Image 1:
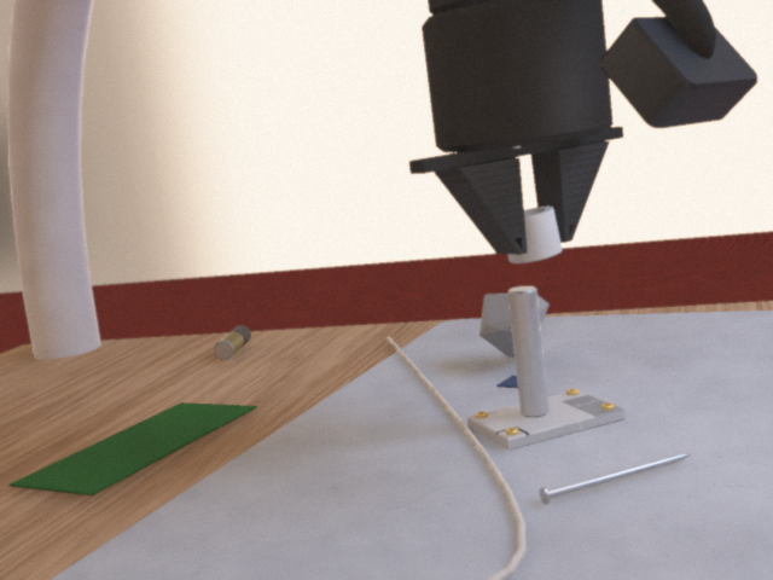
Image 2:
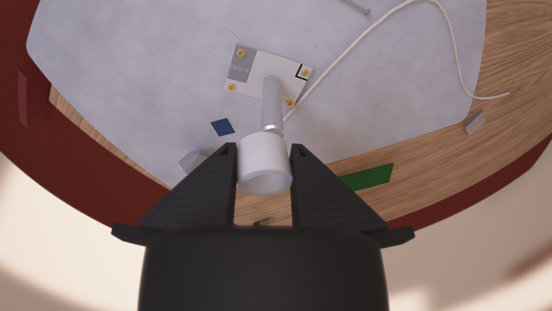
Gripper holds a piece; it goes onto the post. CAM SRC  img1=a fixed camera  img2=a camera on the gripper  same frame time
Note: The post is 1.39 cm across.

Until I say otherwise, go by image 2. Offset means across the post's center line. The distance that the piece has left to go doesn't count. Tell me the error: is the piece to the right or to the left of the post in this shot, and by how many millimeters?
To the left, 6 millimeters

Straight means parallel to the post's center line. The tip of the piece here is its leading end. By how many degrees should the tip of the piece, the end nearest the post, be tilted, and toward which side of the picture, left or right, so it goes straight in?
6° to the right

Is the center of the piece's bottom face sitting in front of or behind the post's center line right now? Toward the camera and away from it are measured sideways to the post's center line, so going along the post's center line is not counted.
in front

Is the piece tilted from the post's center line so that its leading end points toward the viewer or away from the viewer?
toward

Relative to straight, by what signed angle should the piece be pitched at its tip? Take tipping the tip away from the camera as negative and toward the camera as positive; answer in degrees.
-3°
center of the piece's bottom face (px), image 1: (535, 255)
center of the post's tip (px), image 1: (521, 288)
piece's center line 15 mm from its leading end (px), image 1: (528, 224)
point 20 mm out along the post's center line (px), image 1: (517, 247)
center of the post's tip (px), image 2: (272, 135)
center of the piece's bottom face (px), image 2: (261, 148)
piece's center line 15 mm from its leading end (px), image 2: (264, 173)
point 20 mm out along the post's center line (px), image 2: (272, 163)
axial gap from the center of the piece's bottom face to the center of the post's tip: 15 mm
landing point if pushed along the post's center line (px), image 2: (262, 128)
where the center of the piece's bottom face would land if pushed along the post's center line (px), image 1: (538, 286)
